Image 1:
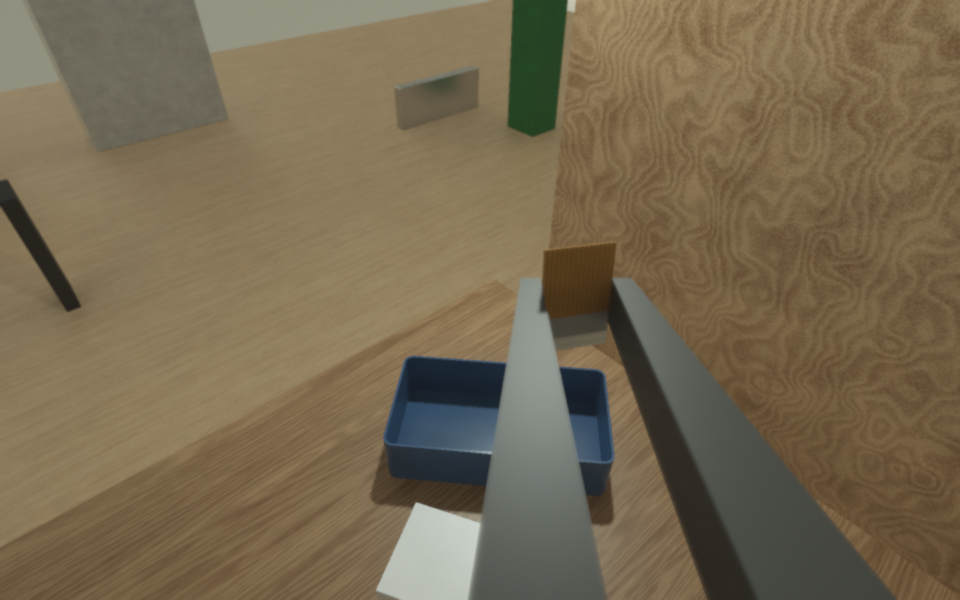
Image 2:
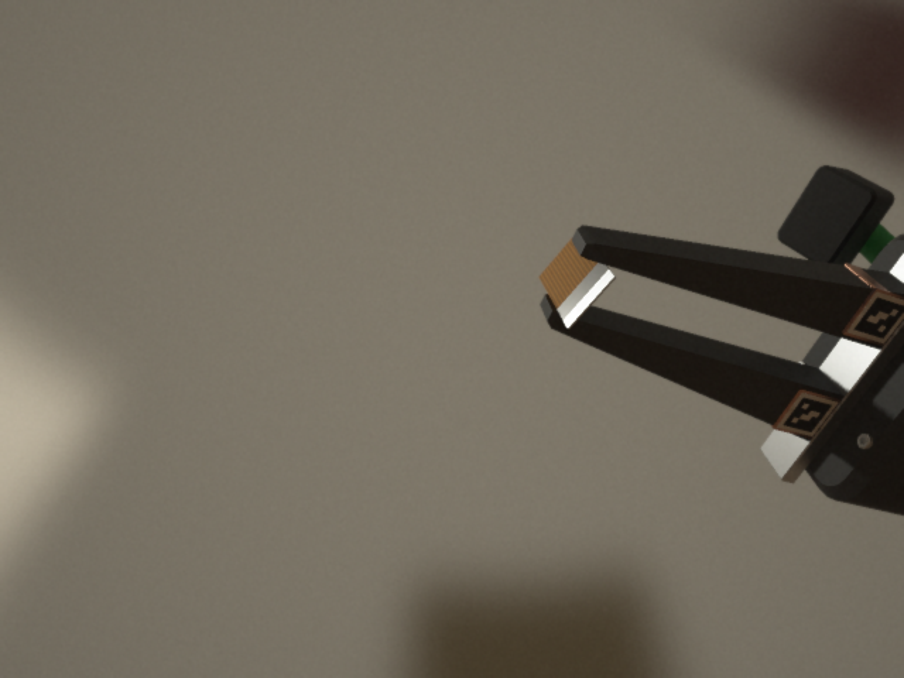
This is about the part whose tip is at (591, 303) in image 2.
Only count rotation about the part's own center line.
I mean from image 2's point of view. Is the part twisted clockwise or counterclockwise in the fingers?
clockwise

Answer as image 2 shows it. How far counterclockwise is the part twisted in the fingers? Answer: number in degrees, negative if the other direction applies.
-16

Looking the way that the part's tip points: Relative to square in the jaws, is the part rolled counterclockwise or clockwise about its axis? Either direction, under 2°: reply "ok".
counterclockwise
